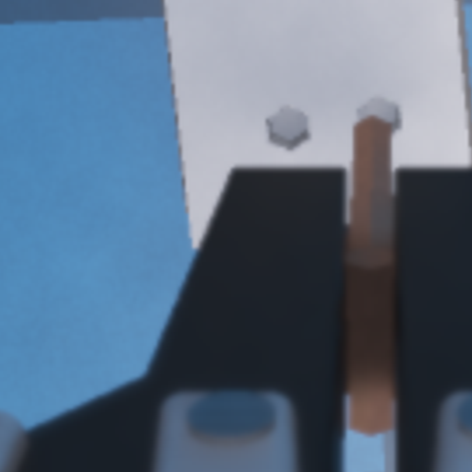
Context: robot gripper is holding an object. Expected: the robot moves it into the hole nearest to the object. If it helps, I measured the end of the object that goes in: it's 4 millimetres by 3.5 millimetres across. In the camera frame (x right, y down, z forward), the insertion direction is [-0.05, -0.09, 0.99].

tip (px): [372, 133]
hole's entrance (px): [379, 119]
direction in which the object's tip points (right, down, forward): [0.00, -0.20, 0.98]
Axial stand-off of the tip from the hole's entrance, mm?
Can't tell exactly from nearly end-on: roughly 6 to 23 mm. A side view would help.
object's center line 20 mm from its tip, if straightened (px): [382, 189]
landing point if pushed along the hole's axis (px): [368, 111]
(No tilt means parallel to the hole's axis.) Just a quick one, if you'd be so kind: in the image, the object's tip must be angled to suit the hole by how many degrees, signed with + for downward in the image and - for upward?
+7°
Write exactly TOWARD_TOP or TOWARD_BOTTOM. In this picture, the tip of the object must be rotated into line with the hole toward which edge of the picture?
TOWARD_BOTTOM
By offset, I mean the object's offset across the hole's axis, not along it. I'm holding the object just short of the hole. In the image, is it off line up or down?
up
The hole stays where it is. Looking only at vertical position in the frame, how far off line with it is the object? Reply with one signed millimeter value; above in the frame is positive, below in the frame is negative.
+0.9 mm
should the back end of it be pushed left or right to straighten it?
right
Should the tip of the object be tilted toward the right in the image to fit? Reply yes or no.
no
